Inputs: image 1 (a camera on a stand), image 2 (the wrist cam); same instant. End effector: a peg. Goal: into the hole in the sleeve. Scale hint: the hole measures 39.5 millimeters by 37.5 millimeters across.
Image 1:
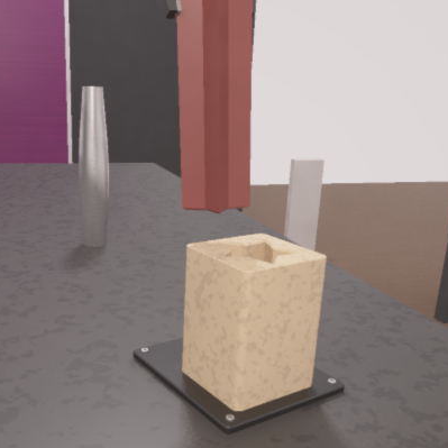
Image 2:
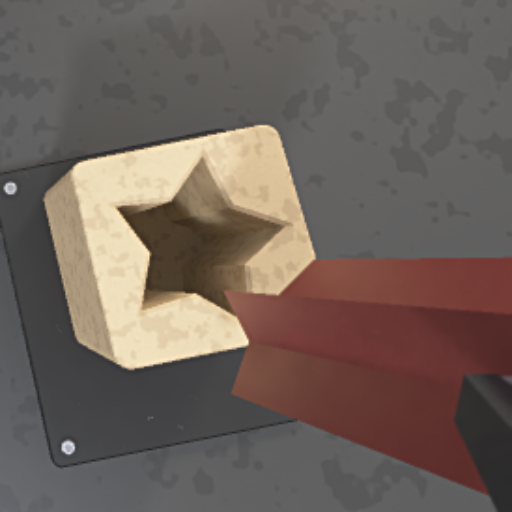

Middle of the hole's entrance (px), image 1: (255, 250)
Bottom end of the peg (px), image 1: (214, 206)
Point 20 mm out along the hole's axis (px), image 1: (258, 209)
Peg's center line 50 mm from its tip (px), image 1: (214, 101)
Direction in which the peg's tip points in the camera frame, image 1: [0.02, 0.95, 0.32]
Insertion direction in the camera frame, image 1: [-0.04, 0.95, 0.31]
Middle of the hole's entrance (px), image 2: (199, 243)
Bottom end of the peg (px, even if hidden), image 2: (292, 341)
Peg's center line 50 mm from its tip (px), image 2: (436, 369)
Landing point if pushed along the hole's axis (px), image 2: (263, 335)
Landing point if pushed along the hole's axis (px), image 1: (213, 241)

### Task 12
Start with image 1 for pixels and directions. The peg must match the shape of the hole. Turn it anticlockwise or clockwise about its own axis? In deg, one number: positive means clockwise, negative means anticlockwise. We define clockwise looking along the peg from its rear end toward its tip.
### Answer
-11

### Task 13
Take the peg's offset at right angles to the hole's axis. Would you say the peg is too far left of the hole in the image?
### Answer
Yes

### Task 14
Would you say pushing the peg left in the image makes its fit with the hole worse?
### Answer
Yes

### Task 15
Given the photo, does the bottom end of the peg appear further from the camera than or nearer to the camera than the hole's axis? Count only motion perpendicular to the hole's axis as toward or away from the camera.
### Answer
Further

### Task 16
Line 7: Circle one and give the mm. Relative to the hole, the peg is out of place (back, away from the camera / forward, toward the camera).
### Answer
Back, away from the camera, 12 mm

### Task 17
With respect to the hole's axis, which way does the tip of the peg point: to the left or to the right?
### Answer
Right

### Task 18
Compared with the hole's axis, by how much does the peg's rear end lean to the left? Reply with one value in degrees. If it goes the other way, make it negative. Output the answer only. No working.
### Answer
3

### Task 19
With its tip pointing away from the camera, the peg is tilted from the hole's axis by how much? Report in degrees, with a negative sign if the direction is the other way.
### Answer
1

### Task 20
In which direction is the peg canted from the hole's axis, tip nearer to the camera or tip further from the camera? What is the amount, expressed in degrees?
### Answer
Further, 1°

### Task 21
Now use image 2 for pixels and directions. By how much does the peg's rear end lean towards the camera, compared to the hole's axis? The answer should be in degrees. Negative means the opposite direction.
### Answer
-4
